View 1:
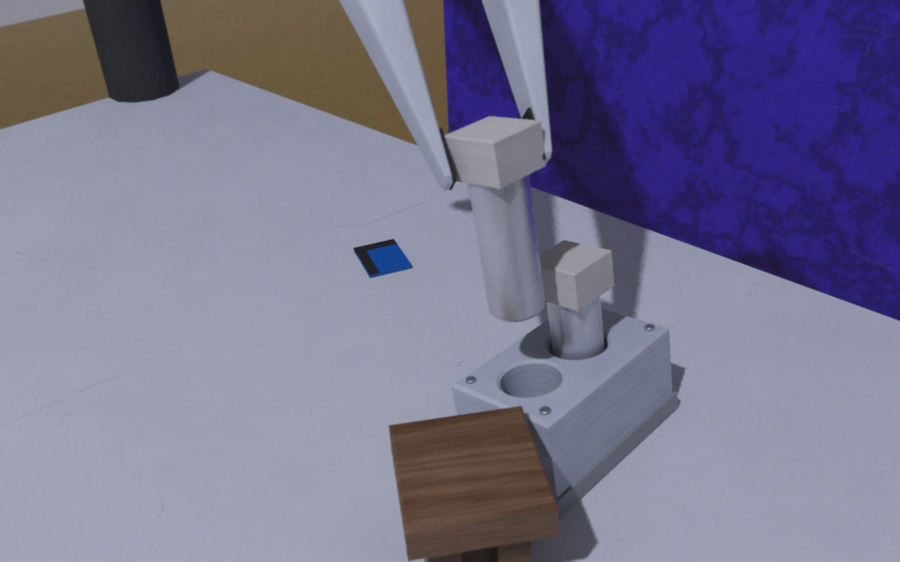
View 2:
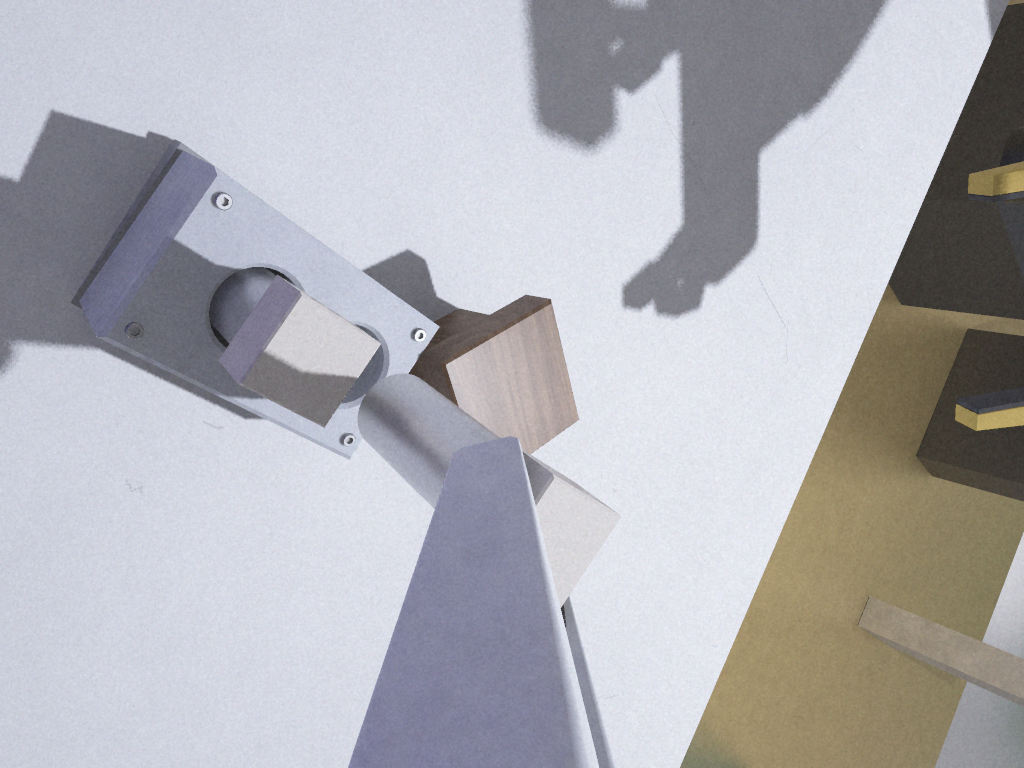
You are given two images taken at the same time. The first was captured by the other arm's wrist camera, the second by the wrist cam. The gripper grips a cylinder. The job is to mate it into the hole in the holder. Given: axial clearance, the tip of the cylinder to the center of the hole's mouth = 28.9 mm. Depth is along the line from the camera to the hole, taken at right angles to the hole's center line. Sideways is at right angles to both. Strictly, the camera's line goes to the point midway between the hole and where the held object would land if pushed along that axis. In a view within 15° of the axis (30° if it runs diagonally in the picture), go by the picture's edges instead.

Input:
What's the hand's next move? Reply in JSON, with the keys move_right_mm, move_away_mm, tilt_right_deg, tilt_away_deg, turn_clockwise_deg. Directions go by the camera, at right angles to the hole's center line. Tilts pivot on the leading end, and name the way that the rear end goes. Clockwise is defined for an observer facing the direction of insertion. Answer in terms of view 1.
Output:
{"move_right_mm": 1.3, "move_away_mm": -0.2, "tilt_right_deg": 0, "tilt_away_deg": 0, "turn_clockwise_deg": 0}
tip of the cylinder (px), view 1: (517,310)
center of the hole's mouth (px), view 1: (530,377)
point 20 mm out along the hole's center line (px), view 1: (524,331)
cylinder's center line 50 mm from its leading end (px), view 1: (498,179)
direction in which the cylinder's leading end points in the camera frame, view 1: [0.16, 0.89, 0.43]
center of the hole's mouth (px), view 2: (346,365)
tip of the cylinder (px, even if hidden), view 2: (392,409)
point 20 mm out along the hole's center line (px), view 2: (377,391)
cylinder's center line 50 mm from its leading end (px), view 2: (502,503)
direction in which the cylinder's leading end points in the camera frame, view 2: [-0.56, -0.35, 0.75]
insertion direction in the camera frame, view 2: [-0.56, -0.35, 0.75]
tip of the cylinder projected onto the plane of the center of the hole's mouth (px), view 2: (346,370)
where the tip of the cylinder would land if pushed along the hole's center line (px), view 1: (526,377)
